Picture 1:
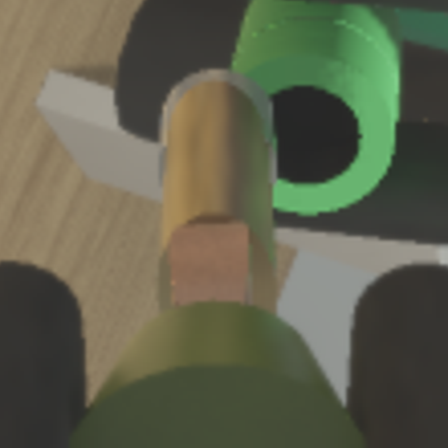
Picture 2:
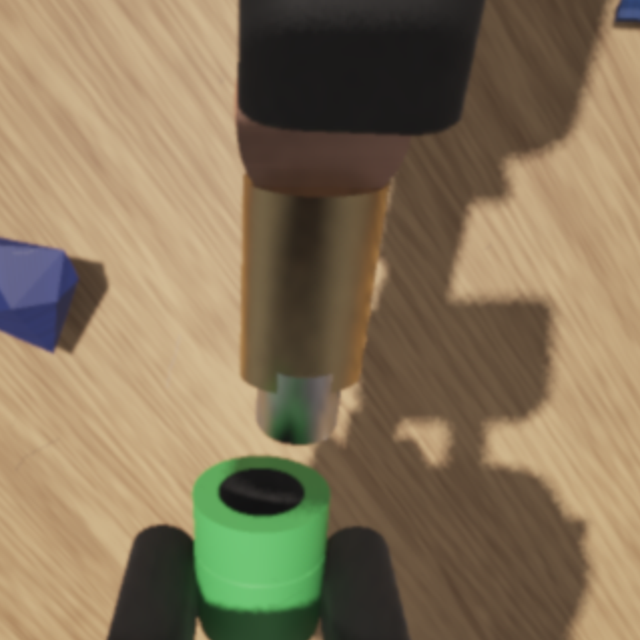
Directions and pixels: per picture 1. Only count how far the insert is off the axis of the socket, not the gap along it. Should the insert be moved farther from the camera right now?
Yes

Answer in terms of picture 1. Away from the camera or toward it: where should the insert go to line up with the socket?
Away from it

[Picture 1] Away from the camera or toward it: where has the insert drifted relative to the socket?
Toward it

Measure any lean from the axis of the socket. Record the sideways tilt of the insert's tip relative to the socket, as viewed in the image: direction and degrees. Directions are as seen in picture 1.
Left, 7°

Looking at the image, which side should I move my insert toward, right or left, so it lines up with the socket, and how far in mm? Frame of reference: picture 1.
Right, 9.1 mm

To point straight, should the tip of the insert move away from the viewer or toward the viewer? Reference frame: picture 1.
toward
